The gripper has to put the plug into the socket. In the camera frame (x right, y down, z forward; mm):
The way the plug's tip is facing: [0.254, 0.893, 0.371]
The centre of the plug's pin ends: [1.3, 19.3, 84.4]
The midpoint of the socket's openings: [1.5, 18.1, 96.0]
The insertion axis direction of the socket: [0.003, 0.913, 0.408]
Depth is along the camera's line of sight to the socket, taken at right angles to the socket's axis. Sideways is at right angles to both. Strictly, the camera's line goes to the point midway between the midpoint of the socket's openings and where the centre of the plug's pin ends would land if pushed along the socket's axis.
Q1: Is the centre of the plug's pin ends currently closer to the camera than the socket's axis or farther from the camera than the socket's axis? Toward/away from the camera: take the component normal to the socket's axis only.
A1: Closer
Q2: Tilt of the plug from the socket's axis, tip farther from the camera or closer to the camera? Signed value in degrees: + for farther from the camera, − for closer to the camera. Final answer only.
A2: -1
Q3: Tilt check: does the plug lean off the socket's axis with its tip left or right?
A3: Right
